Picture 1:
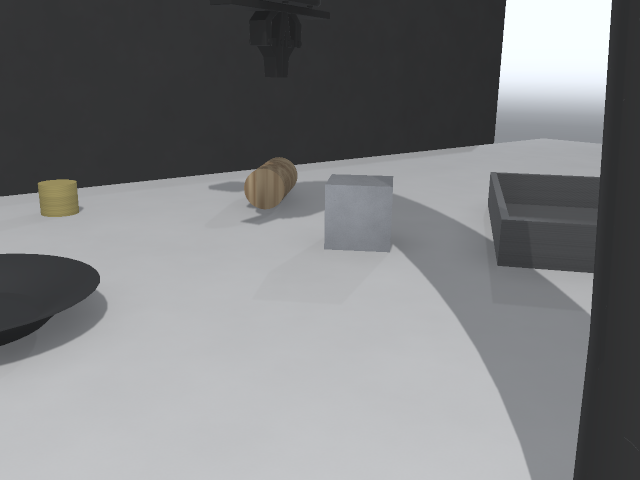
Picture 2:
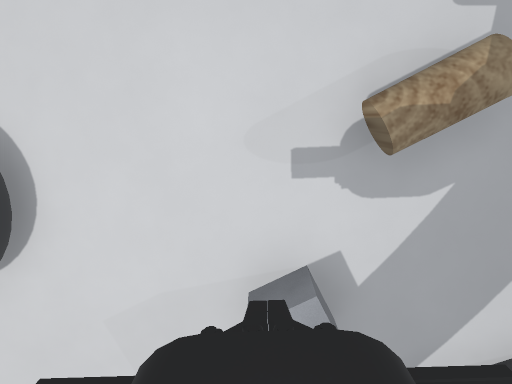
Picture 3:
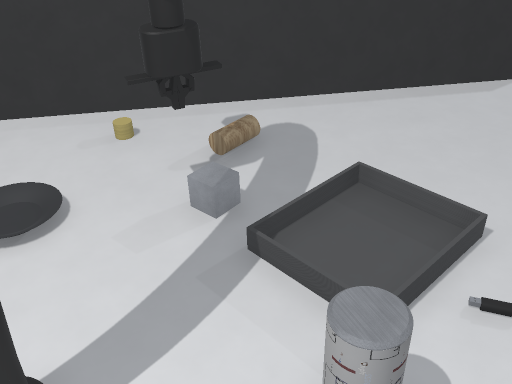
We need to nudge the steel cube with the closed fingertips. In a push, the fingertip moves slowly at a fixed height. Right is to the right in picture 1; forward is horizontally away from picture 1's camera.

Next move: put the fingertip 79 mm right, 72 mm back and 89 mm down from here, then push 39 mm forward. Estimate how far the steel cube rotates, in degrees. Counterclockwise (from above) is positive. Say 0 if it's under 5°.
27

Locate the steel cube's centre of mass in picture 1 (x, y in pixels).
(359, 211)
